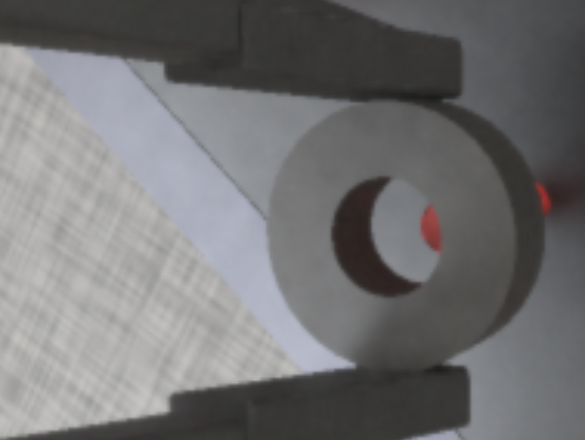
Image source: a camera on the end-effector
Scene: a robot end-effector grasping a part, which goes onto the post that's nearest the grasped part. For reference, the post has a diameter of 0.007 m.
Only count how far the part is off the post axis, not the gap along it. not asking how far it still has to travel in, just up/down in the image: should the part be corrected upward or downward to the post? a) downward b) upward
a
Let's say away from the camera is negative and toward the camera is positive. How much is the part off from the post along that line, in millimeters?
-2.8 mm
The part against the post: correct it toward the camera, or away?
toward the camera
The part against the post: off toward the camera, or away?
away
